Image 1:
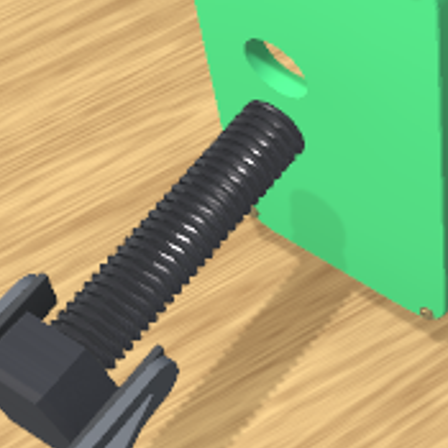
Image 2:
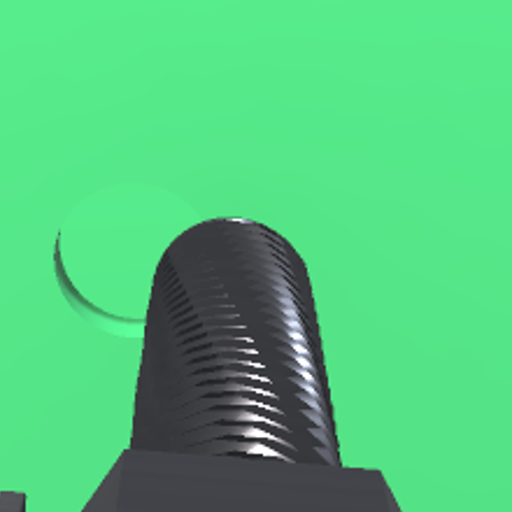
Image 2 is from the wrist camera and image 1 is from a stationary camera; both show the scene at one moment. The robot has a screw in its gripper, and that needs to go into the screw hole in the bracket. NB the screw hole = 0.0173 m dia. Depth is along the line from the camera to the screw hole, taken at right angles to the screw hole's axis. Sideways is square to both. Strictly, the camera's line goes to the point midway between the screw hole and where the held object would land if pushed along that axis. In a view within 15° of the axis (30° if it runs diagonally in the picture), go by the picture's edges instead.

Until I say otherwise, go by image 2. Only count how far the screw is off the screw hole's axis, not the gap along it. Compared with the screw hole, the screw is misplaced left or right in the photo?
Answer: Right
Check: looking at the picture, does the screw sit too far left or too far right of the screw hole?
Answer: Too far right
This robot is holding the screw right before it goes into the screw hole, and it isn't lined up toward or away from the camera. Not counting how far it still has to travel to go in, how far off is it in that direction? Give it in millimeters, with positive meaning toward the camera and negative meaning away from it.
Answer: +1.8 mm
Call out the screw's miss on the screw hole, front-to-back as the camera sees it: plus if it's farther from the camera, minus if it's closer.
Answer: -1.8 mm
